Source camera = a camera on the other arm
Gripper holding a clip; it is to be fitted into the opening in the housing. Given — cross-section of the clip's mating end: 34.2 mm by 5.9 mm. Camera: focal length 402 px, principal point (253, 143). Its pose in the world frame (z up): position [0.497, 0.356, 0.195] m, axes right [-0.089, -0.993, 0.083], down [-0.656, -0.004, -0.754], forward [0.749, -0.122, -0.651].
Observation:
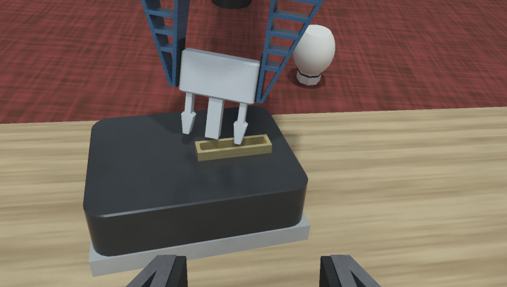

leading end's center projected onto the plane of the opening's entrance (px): (212, 139)
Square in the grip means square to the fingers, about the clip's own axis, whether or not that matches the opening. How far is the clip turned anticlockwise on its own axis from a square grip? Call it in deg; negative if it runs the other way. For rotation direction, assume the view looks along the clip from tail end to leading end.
0
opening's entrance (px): (233, 143)
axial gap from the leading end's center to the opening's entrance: 1.9 mm
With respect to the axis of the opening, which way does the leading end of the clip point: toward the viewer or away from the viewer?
toward
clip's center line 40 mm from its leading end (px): (221, 60)
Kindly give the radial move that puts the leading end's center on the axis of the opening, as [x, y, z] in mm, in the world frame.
[-3.3, -10.8, 0.6]
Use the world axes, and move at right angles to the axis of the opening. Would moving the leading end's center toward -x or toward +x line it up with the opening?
-x
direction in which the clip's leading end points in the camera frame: [-0.15, 0.90, 0.40]
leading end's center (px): (212, 136)
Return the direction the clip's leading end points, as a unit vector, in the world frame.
[-0.28, 0.09, -0.95]
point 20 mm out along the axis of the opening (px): (234, 109)
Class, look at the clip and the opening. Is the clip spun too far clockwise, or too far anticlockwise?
clockwise
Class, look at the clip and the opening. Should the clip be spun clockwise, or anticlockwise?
anticlockwise
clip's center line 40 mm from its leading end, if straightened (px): (212, 64)
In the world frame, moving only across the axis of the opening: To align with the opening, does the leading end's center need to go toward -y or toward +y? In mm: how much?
-y, 10.8 mm
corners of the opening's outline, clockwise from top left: (199, 143), (264, 136), (267, 143), (201, 150)
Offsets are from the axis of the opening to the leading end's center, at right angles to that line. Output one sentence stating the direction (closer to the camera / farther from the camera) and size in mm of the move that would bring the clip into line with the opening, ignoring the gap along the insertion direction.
Move it 2.9 mm closer to the camera.
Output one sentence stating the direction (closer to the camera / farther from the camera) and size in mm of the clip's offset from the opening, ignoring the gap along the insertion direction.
The clip is 2.9 mm farther from the camera.
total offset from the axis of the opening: 11.3 mm
